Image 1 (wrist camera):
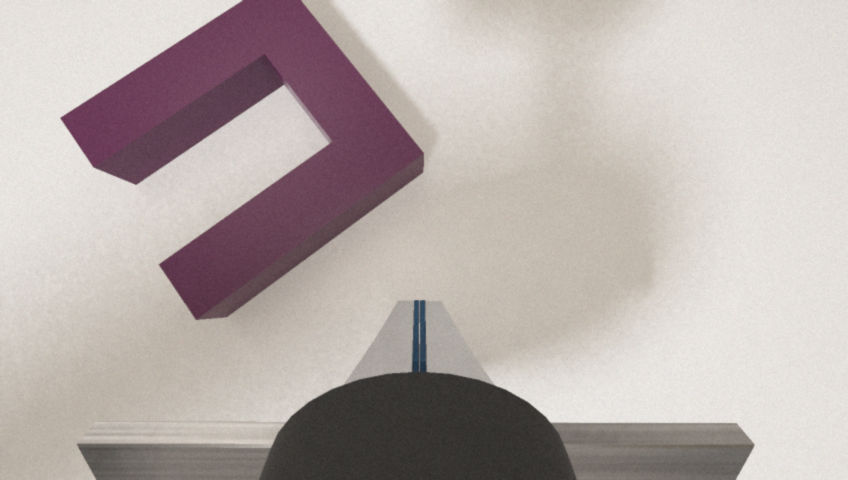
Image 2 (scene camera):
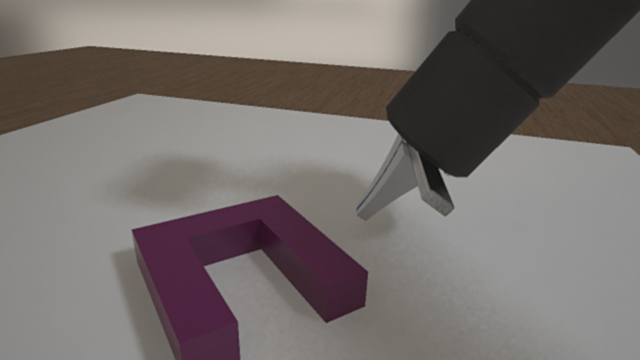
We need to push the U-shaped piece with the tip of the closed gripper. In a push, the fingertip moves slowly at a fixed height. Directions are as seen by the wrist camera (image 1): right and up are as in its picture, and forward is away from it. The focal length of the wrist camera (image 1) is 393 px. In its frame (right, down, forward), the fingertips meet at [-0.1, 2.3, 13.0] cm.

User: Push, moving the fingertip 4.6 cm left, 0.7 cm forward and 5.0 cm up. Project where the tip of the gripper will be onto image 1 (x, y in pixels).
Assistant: [289, 160]

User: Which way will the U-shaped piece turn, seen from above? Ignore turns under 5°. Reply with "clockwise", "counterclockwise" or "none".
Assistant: none
